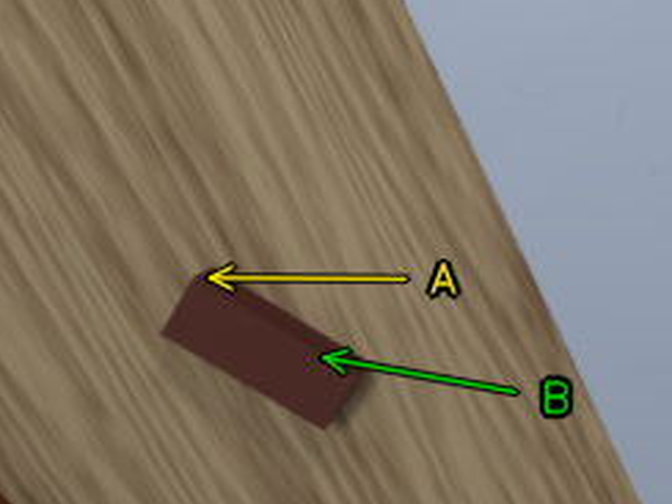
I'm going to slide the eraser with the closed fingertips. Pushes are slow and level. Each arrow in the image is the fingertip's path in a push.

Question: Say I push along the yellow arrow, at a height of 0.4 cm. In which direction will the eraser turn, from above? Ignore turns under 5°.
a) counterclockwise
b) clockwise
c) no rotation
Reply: a
